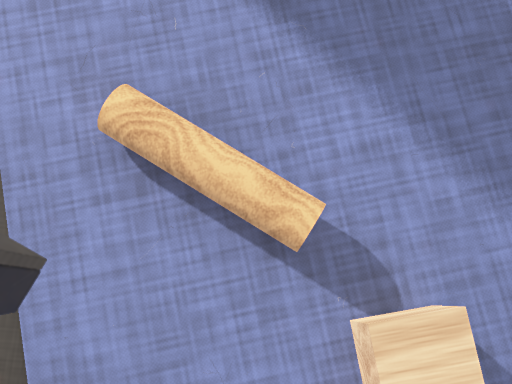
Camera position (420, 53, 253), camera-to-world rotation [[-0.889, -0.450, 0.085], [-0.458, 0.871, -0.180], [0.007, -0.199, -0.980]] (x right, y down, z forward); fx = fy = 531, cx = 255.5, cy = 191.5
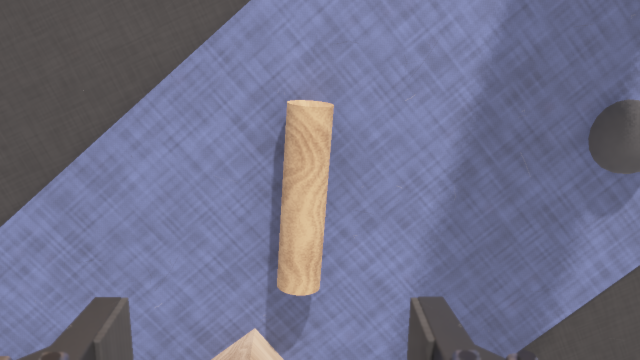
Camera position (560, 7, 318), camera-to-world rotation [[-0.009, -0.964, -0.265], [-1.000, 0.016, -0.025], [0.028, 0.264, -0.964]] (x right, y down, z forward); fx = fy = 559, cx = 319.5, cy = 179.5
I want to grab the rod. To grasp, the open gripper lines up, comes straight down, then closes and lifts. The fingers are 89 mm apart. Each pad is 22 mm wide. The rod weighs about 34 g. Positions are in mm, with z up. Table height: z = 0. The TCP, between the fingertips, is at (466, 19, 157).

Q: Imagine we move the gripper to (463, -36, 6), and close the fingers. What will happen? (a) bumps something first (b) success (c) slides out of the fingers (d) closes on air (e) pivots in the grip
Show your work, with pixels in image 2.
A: Open fingertips: (303, 196) and (454, 196)
Their height above the table: 6 mm
Way in: a finger hits the rod at (302, 224).
Answer: a
